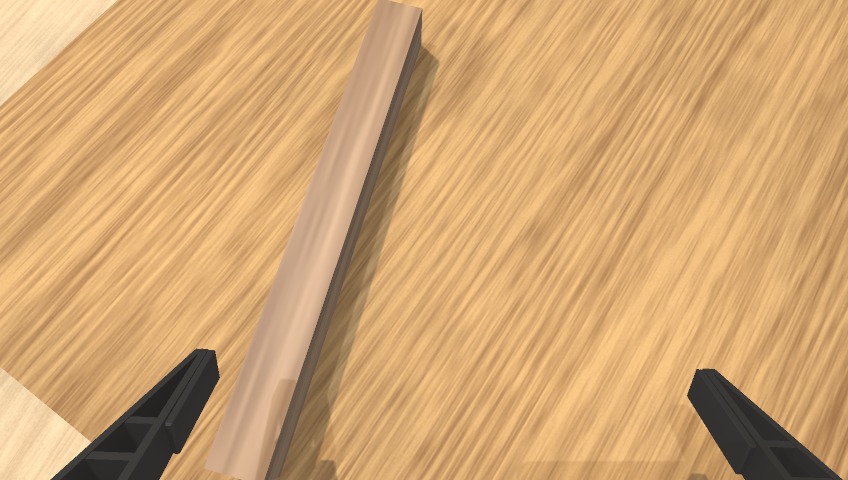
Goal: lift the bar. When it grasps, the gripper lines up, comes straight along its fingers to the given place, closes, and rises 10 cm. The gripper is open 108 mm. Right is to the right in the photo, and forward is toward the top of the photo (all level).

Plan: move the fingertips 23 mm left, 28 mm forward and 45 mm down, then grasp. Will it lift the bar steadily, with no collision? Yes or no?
Yes

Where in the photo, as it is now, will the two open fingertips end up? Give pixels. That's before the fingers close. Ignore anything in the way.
(208, 288) and (537, 301)

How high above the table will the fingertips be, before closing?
8 mm

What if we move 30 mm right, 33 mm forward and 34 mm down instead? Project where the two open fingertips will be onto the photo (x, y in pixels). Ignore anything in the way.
(367, 264) and (712, 278)
